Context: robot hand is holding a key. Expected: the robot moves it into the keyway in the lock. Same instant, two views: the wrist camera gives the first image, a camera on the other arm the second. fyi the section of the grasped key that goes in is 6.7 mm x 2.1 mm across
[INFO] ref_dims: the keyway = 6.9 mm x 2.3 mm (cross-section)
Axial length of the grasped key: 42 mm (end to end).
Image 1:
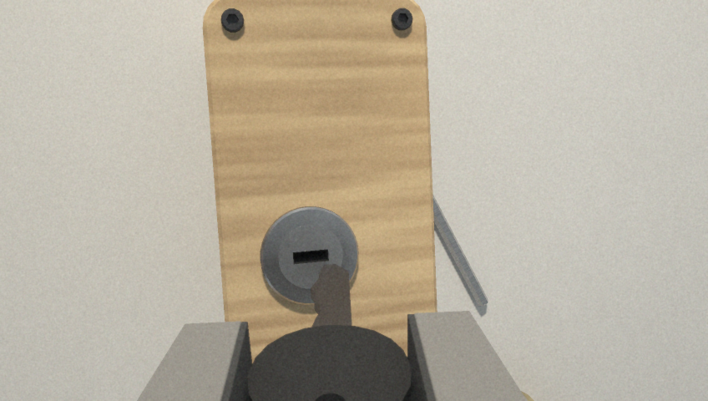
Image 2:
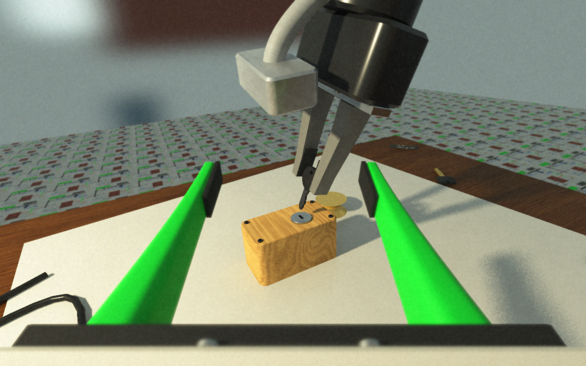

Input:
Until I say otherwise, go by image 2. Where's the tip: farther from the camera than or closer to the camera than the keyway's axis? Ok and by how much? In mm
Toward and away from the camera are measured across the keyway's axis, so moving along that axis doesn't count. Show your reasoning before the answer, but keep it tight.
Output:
Image 2: tip at (300, 208), keyway at (301, 217)
Image 1: tip at (330, 269), keyway at (310, 256)
Let g be the gap along the axis, d the offset away from image 2's camera, and s the offset to the right in image 2
s ≈ 0.0 mm
In image 2 it looks 7.3 mm out along the axis: 0.85 g + 0.52 d = 7.3
In image 1 it looks 4.0 mm out along the axis: 0.23 g + 0.85 d + 0.47 s = 4.0
Solving: g = 6.8 mm, d = 2.9 mm
Final answer: Farther, 2.9 mm
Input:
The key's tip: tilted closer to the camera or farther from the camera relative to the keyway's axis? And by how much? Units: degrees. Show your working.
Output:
Tip at (300, 208)
30 mm back along its center line: (310, 180)
If it were straight, that would be at (299, 178)
The difference has a component of 0.5 px closer to the camera
At about 0.48 px/mm, that's 0.5 / 0.48 = 1.0 mm
Its tail end leans asin(1.0 / 30) = 2° that way, so its tip points farther from the camera
Final answer: Farther, 2 deg
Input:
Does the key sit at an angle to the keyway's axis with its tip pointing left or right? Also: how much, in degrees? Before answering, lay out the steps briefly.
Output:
Tip at (300, 208)
30 mm back along its center line: (310, 180)
If it were straight, that would be at (299, 178)
The difference has a component of 11.1 px right
At about 1.16 px/mm, that's 11.1 / 1.16 = 9.6 mm
Its tail end leans asin(9.6 / 30) = 19° that way, so its tip points left
Final answer: Left, 19 deg
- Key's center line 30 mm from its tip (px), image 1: (330, 373)
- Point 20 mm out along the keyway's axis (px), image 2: (300, 197)
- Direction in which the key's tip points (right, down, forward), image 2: [-0.26, 0.86, 0.43]
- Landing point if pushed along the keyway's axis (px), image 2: (301, 215)
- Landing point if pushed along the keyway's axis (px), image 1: (324, 262)
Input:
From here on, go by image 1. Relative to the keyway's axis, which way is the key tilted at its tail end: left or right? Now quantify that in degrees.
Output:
Left, 10 deg
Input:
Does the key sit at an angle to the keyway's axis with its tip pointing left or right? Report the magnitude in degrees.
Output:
Right, 10 deg
